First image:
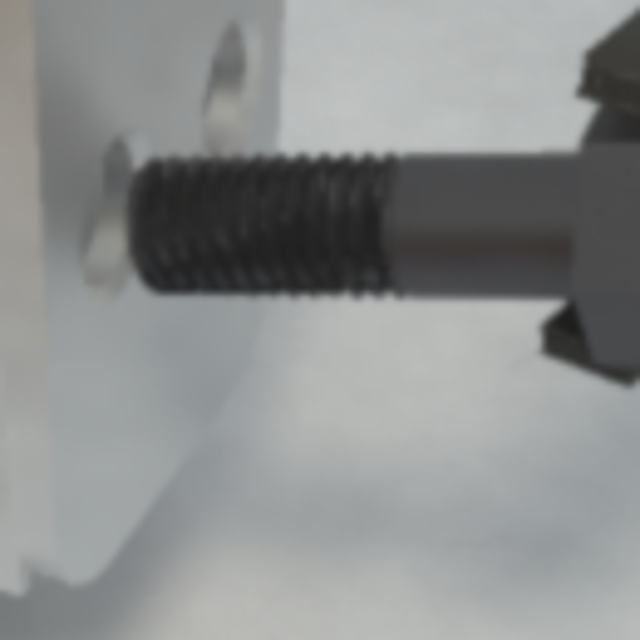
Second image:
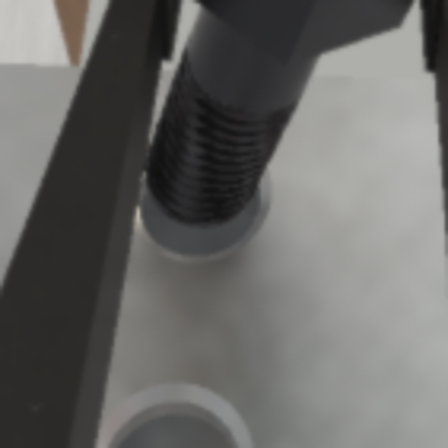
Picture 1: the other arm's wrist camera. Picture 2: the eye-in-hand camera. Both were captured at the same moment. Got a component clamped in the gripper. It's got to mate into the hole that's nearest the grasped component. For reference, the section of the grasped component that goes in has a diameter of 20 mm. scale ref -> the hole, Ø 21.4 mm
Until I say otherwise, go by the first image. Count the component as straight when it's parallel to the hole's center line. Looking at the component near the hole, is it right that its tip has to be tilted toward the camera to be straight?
Yes
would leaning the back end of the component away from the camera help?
yes
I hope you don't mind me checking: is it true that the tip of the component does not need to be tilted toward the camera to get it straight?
No
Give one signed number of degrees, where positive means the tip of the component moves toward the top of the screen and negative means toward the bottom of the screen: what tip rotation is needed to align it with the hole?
12
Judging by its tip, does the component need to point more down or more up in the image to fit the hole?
up
